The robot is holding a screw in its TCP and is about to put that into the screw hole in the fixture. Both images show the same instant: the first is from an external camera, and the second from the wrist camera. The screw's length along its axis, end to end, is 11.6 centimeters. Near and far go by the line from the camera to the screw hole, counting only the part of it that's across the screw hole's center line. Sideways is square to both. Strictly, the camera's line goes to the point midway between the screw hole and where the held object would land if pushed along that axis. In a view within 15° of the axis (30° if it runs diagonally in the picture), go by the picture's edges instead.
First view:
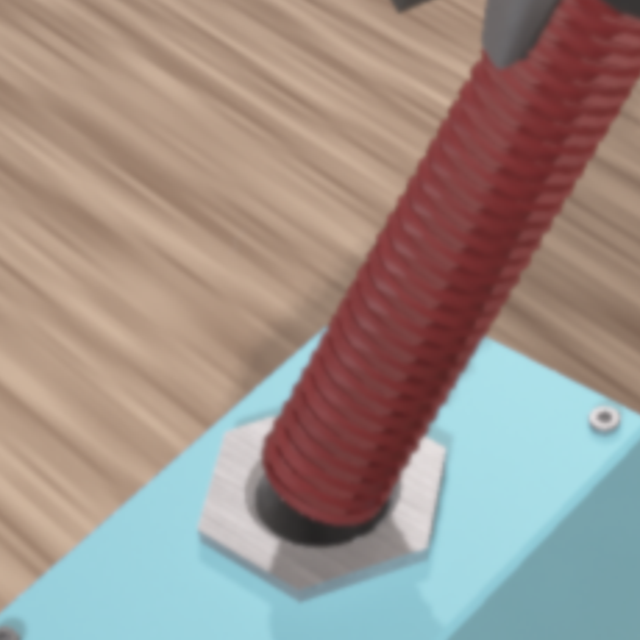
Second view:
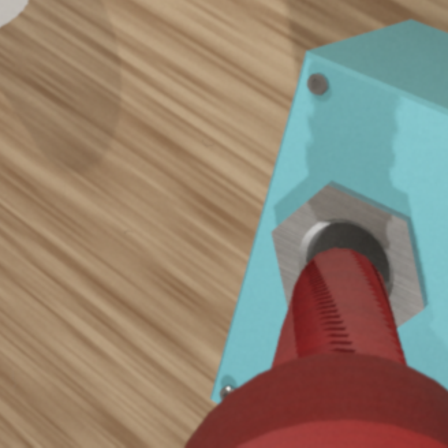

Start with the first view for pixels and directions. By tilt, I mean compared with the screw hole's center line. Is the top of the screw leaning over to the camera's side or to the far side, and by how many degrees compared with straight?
To the far side, 2 degrees.
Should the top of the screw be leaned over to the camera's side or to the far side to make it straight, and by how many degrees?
To the camera's side, 2 degrees.
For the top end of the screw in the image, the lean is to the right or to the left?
right
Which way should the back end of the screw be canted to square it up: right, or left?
It should be canted left.
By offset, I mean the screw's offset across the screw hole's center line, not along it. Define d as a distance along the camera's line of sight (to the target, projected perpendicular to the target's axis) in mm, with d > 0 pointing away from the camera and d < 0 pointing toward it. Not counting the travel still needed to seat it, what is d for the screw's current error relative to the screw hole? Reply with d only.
-3
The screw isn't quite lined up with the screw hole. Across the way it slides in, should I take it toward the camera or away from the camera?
away
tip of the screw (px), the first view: [320, 477]
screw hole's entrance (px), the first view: [323, 488]
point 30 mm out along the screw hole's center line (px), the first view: [306, 340]
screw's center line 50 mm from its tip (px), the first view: [469, 220]
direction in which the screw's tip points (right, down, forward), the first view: [-0.41, 0.76, 0.51]
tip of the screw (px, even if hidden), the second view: [339, 294]
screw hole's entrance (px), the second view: [344, 269]
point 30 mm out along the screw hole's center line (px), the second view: [278, 334]
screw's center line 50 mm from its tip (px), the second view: [339, 366]
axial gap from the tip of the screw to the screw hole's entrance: 6 mm
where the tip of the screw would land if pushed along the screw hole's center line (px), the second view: [350, 283]
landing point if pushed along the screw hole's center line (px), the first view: [323, 505]
